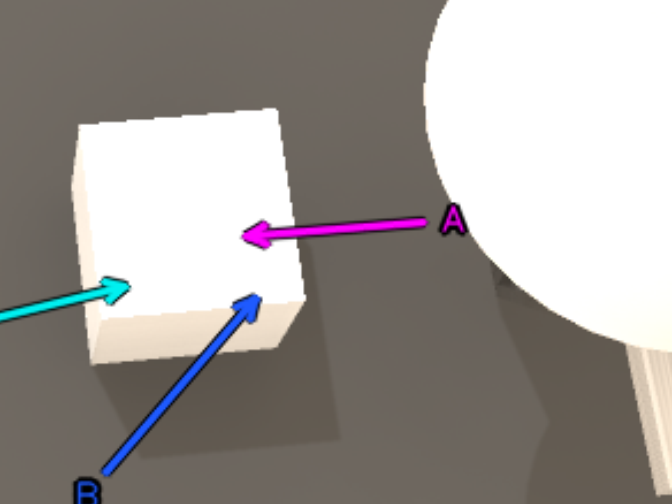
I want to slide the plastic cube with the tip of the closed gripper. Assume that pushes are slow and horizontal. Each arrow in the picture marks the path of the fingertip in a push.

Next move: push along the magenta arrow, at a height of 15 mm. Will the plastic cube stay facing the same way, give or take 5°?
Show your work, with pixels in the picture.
The push goes from [423, 222] to [247, 236].
In the picture, it goes mostly left.
The center of mass is at [181, 240].
The push's line passes through the center of mass.
Pushing left, through the center of mass, slides it with almost no turn.
Answer: Yes.
